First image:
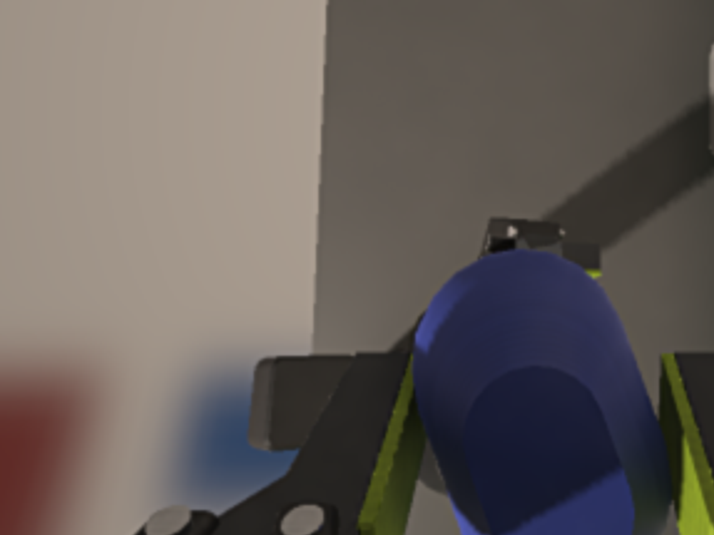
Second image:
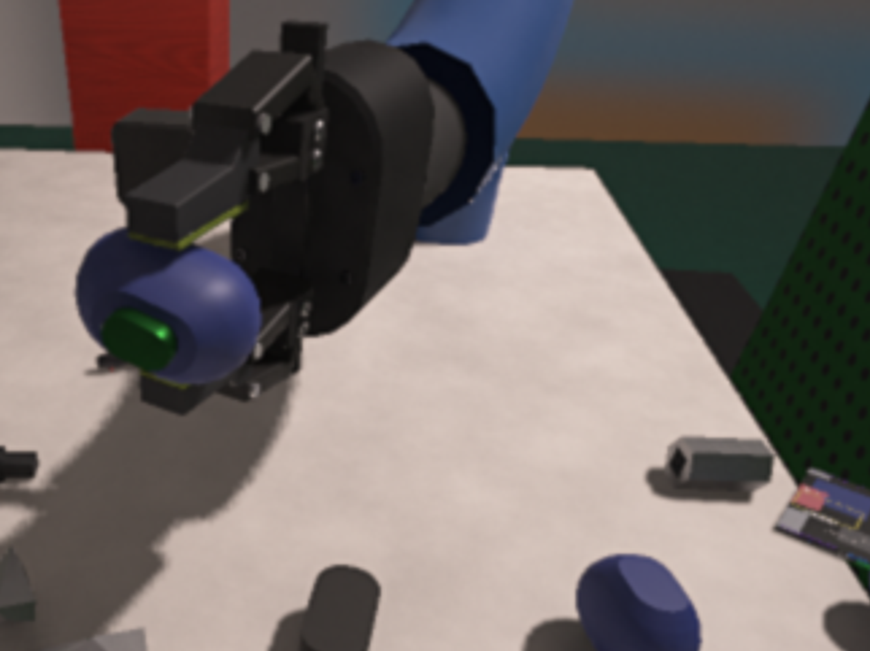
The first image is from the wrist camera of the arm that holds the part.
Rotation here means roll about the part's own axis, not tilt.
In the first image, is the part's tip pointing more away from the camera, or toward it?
Away
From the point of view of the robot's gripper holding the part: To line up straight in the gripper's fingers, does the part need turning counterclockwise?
No
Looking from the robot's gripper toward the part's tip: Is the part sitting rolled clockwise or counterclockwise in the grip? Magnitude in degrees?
Counterclockwise, 20 degrees
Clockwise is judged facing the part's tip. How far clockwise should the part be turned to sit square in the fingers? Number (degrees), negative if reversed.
-20
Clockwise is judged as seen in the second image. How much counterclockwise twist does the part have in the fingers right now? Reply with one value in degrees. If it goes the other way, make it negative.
-20
